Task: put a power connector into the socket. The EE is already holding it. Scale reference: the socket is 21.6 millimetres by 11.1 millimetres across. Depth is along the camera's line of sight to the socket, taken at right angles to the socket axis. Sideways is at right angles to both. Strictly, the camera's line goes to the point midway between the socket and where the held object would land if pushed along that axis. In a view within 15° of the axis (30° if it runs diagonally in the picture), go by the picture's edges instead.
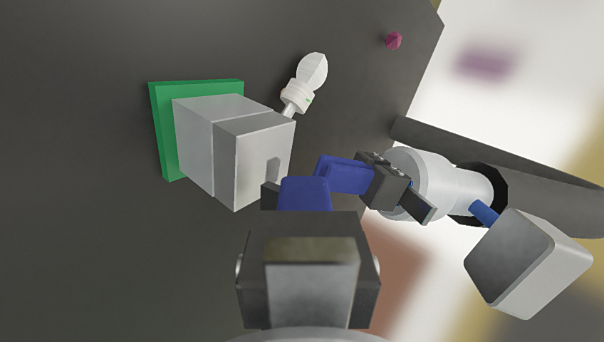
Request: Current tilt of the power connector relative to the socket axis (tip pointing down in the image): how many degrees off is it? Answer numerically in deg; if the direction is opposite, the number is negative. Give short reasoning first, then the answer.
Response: Tip at [266, 198]
10 mm back along its center line: [281, 204]
If it were straight, that would be at [279, 207]
The difference has a component of 3.1 px up in the image
At about 1.92 px/mm, that's 3.1 / 1.92 = 1.6 mm
Its tail end leans asin(1.6 / 10) = 9° that way, so its tip points down in the image
Answer: 9
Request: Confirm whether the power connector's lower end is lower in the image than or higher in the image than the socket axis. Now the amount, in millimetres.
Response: lower, 13.9 mm
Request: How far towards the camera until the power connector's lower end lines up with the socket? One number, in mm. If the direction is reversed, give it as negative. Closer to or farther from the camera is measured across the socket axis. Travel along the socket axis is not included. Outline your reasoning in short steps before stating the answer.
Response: Tip at [266, 198], socket at [272, 173]
Gap along the axis ≈ 13.1 mm
Pushed straight in, it lands at [250, 186]
Its miss has a component of 10.6 px towards the camera
Scale that way ≈ 0.95 px/mm
Offset = 10.6 / 0.95 = 11.2 mm
Answer: -11.2
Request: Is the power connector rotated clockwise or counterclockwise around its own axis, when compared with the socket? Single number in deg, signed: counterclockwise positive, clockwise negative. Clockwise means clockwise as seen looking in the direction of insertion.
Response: -2
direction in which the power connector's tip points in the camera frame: [-0.84, -0.29, 0.46]
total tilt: 9 deg
